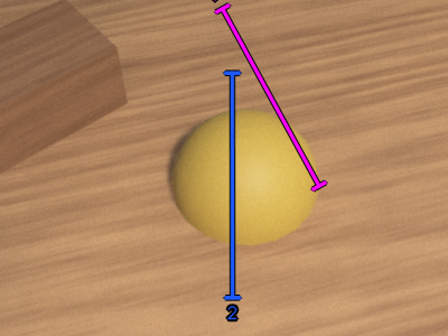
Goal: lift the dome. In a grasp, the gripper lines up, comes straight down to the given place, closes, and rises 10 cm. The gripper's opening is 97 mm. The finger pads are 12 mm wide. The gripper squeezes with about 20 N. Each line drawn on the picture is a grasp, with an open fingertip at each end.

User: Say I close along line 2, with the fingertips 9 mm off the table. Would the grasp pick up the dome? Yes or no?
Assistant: Yes
